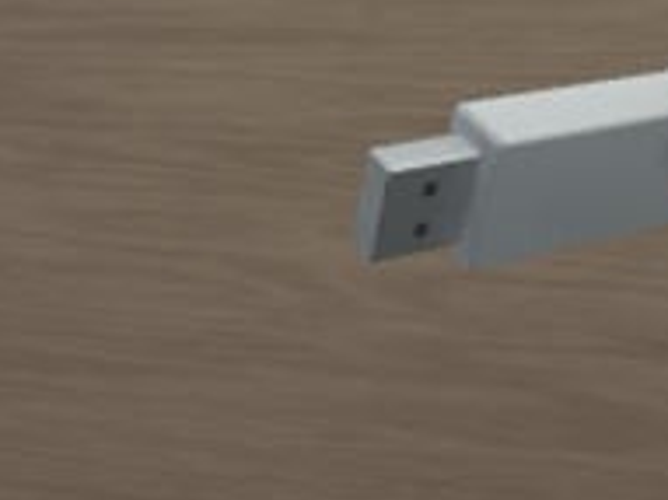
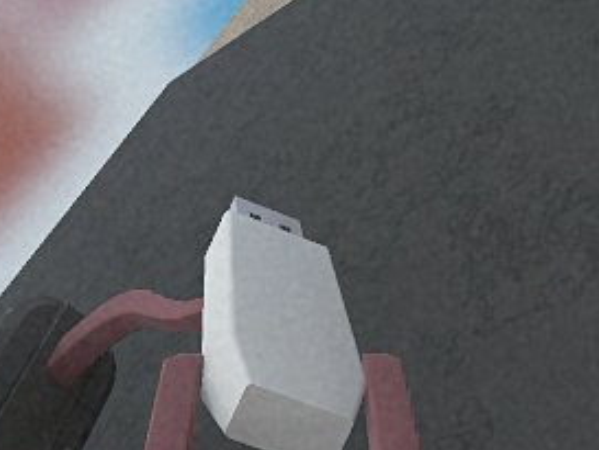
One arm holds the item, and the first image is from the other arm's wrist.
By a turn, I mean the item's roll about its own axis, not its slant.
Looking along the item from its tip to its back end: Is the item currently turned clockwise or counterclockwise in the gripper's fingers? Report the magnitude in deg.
counterclockwise, 24°

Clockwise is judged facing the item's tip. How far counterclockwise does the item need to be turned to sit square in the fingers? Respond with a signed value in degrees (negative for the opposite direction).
-24
